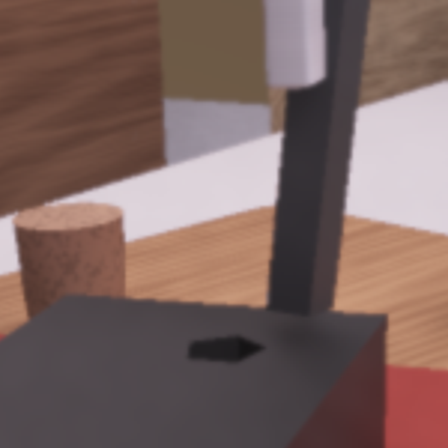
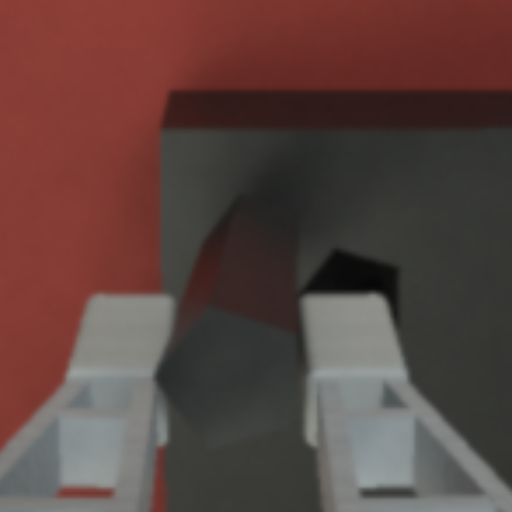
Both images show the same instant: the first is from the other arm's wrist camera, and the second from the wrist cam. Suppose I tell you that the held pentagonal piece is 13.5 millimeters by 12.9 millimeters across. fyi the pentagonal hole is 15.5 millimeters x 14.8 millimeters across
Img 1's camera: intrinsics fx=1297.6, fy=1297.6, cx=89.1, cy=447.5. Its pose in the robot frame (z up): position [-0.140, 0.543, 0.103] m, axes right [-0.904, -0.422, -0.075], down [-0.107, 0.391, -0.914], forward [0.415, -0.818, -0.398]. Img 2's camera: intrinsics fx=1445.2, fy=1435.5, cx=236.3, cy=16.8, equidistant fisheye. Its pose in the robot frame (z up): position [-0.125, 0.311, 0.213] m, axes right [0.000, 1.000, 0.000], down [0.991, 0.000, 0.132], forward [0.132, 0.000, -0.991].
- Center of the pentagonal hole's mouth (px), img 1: (223, 349)
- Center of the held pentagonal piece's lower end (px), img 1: (296, 305)
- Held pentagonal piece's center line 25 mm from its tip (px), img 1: (310, 174)
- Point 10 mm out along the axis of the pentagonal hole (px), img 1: (221, 297)
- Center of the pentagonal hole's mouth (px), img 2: (351, 300)
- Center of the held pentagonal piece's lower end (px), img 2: (255, 242)
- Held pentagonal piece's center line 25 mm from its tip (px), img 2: (249, 281)
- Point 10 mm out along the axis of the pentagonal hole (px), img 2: (357, 324)
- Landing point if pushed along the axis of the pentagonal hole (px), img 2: (255, 232)
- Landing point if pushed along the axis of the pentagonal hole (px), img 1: (296, 330)
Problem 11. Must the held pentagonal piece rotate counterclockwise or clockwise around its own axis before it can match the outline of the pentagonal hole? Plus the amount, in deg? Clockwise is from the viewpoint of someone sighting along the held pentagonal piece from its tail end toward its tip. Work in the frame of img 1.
0°
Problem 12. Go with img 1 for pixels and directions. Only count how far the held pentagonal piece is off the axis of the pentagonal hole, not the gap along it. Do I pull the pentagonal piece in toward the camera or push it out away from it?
Pull it in toward the camera, 9.5 mm.
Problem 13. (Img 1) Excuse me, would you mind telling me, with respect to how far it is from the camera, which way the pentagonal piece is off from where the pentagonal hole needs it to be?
Too far from the camera
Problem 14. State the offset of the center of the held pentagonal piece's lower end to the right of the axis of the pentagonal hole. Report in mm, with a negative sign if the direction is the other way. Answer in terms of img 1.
13.8
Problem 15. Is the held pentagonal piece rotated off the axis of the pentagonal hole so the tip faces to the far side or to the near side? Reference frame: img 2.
Far side
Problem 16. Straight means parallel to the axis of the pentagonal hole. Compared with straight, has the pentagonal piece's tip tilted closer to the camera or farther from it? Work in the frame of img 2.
Farther from the camera.
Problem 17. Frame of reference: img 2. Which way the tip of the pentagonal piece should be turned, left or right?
It should be turned to the left.
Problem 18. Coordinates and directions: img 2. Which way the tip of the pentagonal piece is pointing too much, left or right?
It points too much to the right.
